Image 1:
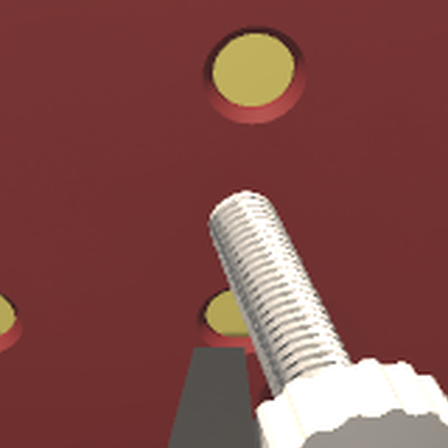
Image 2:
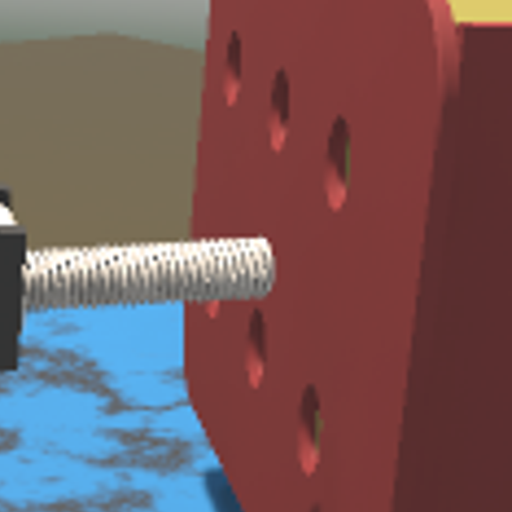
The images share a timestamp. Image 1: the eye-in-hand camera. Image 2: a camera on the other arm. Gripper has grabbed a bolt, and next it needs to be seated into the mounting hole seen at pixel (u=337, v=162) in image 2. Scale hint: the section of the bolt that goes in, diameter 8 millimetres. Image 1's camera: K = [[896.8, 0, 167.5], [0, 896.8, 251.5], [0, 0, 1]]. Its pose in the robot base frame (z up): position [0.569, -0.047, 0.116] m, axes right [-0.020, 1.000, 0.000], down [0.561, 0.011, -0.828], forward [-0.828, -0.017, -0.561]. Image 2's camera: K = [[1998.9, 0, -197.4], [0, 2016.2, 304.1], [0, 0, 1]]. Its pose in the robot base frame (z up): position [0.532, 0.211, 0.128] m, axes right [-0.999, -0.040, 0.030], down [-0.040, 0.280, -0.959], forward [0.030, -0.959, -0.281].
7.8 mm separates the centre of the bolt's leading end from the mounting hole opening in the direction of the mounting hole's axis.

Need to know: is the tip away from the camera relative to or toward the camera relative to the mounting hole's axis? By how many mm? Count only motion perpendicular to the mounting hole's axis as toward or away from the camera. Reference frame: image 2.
5 mm away
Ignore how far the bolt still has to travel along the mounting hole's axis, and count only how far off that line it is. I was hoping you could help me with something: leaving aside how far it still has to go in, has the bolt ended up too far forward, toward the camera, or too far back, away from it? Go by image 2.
back
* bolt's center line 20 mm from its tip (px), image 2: [113, 276]
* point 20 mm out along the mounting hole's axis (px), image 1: [271, 160]
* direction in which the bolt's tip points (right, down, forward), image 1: [-0.18, -0.58, 0.79]
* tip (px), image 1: [241, 219]
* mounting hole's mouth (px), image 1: [254, 76]
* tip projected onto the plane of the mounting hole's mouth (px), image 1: [236, 185]
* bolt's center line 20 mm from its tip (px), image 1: [291, 332]
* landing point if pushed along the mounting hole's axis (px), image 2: [323, 269]
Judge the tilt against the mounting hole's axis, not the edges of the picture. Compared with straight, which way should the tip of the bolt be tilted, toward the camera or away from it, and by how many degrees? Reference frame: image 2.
Toward the camera, 10°
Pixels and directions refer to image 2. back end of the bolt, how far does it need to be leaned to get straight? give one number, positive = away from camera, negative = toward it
+10°
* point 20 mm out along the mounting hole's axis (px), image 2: [179, 157]
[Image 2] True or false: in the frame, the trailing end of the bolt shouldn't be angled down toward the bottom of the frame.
True
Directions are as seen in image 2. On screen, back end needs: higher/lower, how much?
Higher, 5°
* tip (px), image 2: [262, 267]
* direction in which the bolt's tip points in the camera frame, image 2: [0.99, -0.06, 0.15]
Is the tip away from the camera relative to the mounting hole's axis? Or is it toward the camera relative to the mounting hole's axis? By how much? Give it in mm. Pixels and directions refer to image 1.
14 mm away
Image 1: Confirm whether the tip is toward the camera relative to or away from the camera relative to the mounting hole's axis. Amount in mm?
14 mm away
